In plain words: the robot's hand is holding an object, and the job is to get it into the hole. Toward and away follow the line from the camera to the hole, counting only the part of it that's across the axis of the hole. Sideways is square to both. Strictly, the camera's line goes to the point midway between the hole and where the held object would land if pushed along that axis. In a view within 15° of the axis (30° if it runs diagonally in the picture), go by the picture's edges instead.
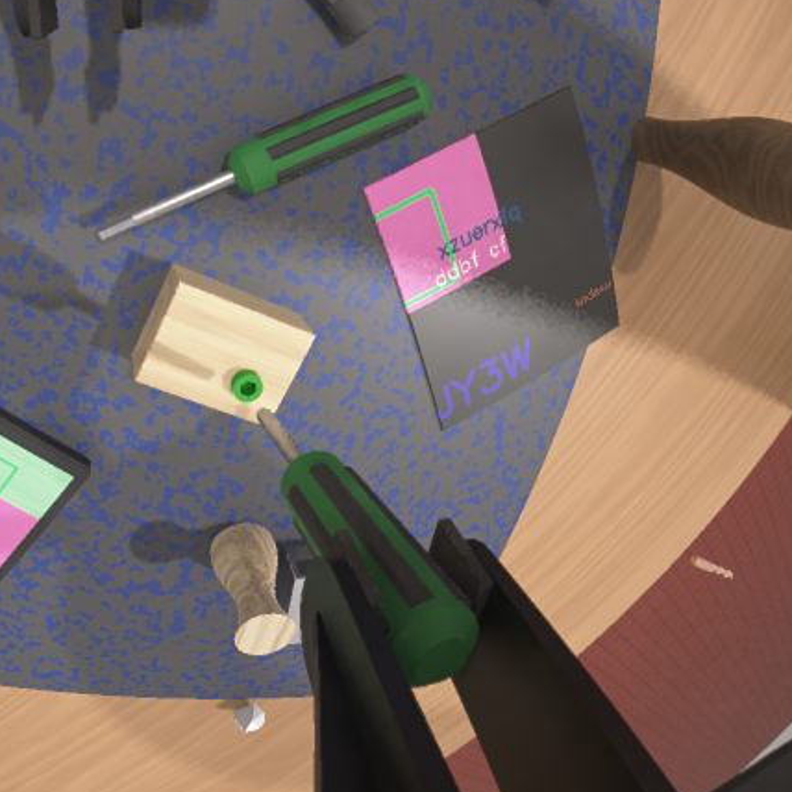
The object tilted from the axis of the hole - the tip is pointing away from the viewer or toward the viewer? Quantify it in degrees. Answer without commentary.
8° away

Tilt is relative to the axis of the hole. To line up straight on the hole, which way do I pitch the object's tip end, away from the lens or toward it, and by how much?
Toward the lens, 8°

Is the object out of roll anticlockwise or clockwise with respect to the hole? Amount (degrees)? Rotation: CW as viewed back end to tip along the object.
Hard to tell from this view: probably between 8° clockwise and 26° anticlockwise. I'd look again from closer, or from another side.

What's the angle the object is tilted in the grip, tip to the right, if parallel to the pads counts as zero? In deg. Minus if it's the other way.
-1

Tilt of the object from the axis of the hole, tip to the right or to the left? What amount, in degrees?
5° left
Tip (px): (263, 413)
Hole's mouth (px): (248, 388)
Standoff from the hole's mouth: 1.3 cm
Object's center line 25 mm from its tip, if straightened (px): (287, 468)
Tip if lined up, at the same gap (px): (258, 412)
